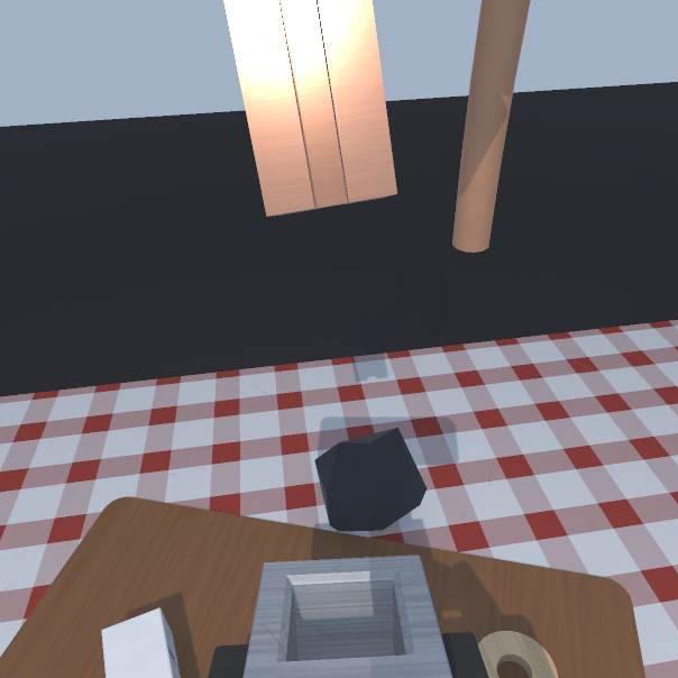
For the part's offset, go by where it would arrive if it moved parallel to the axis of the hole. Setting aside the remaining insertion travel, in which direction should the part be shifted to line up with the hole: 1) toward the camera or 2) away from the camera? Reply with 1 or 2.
1
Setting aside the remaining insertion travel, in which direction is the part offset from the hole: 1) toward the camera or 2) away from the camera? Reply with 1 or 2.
2
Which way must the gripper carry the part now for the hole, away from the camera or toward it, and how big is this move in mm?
Toward the camera, 6 mm.
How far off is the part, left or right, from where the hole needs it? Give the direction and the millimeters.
1 mm right
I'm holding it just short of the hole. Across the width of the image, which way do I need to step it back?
To the left.
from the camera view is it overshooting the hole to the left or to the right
to the right
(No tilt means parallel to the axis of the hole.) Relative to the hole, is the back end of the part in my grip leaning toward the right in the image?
No
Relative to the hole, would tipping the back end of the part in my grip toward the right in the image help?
Yes
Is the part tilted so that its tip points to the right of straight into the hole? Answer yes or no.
yes
